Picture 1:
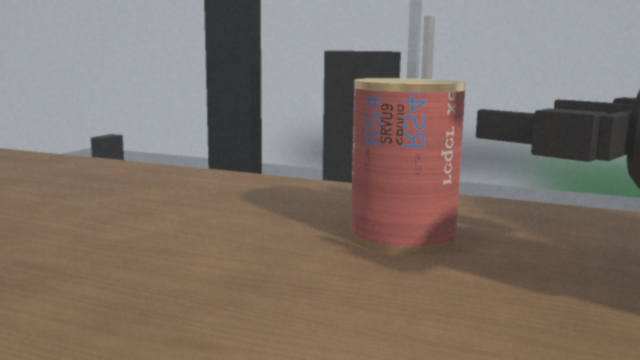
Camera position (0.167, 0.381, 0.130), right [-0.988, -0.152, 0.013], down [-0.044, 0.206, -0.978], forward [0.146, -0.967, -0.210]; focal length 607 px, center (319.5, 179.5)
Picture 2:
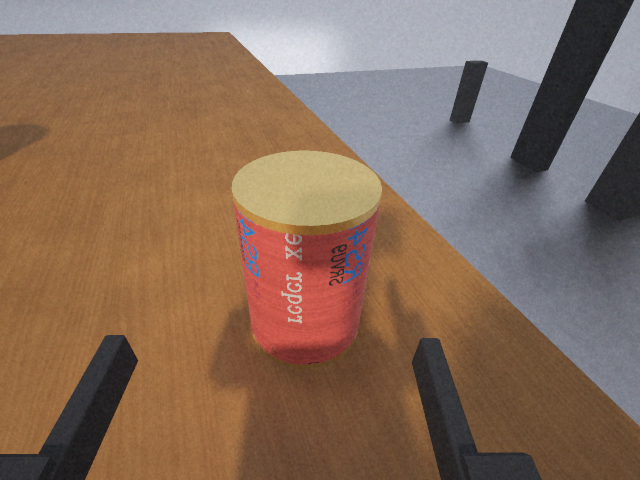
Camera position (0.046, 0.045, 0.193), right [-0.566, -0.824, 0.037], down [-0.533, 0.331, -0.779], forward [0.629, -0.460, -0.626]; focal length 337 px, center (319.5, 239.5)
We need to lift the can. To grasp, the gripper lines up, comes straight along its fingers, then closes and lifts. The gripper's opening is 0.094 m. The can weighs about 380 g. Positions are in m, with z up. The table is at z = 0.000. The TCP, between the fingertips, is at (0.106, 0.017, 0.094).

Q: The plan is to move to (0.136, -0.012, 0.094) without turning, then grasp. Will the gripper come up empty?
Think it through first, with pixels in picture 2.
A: Open fingertips: (191, 261) and (408, 265)
Their height above the table: 0.094 m
Way in: clear.
Between the pads: nothing. They close 0.005 m short of it.
Answer: Yes

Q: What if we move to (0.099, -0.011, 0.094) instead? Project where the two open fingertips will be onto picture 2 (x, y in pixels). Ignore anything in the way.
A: (223, 322) and (482, 325)

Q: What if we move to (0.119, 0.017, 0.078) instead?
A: (138, 344) and (381, 346)

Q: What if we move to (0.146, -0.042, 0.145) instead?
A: (234, 123) and (470, 130)

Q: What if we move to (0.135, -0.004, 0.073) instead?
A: (183, 301) and (389, 304)
